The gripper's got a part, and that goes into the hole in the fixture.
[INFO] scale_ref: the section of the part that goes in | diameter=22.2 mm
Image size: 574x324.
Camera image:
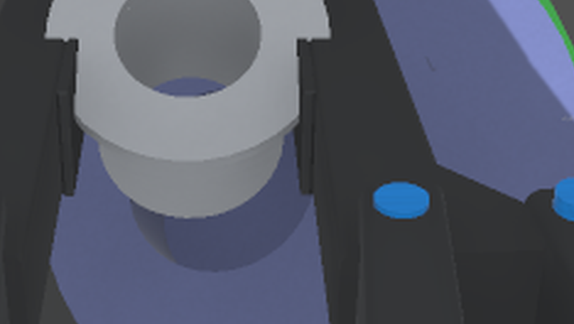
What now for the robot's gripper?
Tilt the part's rear end 17° left and 6° down in the image, pivoting on its leading end. Move the part 1.3 mm left. Then push it straight in.
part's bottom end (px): (190, 133)
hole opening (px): (220, 178)
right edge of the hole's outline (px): (315, 168)
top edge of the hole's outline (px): (220, 89)
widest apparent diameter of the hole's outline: 193 px
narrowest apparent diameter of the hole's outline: 174 px
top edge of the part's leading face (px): (191, 54)
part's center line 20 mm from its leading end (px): (188, 47)
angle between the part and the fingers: 58°
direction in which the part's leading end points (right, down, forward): [0.00, 0.59, 0.81]
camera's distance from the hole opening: 17.5 cm
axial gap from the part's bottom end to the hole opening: 16.7 mm
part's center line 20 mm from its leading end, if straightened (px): (133, 68)
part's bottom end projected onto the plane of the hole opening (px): (229, 177)
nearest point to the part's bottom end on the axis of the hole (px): (180, 134)
